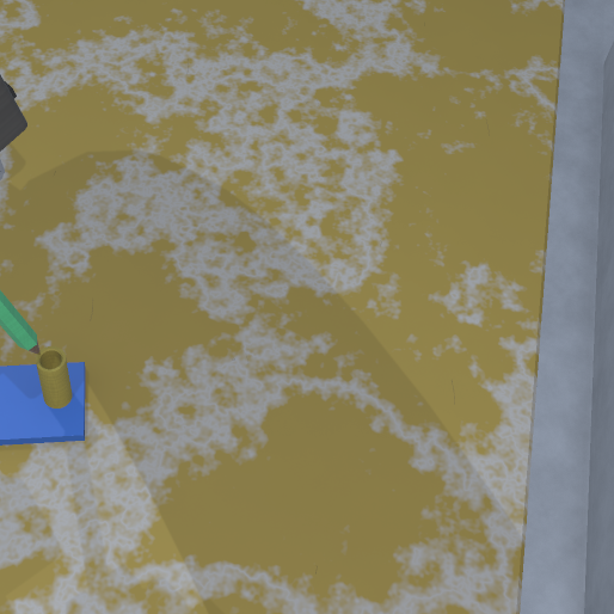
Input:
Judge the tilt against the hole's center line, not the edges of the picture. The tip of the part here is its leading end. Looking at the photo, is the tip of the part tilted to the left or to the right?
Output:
To the right.

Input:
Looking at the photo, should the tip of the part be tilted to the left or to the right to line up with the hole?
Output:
To the left.

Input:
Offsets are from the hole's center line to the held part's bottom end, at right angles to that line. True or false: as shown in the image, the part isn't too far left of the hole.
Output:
False

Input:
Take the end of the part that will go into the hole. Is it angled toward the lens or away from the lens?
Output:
Away from the lens

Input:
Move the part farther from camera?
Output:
No

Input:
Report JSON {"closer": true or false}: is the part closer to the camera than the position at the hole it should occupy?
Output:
{"closer": false}

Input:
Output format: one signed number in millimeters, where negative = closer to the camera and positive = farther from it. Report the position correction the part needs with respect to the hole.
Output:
-3.6
